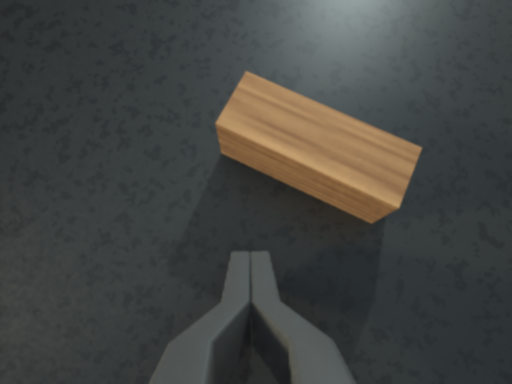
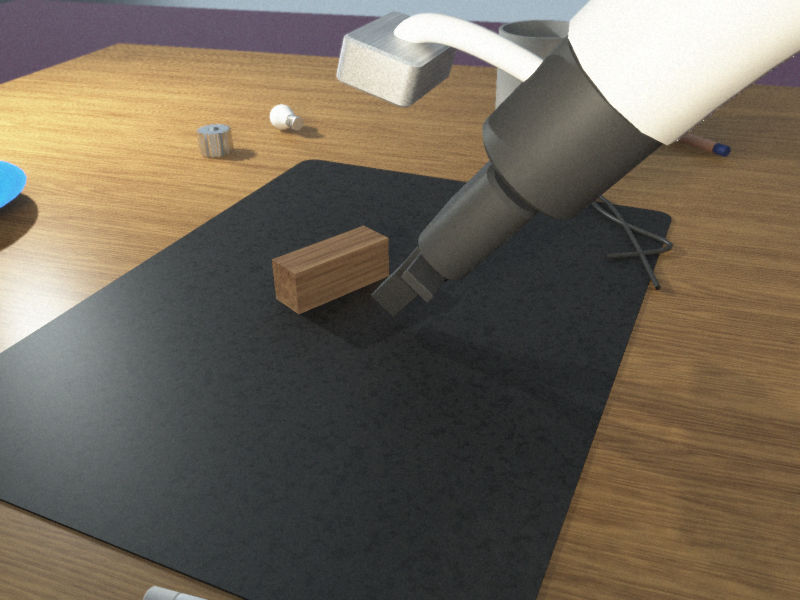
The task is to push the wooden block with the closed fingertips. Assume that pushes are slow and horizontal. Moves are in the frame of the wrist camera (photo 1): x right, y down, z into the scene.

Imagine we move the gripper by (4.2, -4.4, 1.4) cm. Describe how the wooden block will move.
It slides, and turns counterclockwise by about 35° (seen from above).
